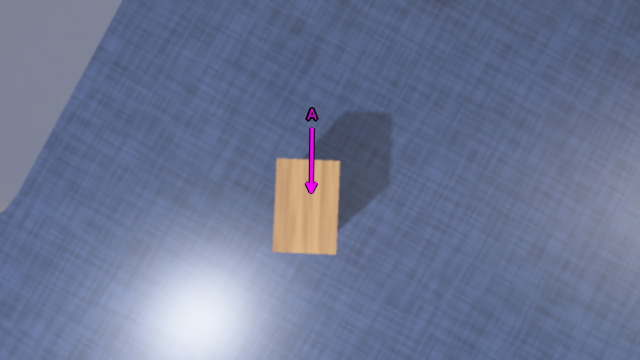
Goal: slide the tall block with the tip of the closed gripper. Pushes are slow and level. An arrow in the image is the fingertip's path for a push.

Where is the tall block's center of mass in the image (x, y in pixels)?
(308, 205)
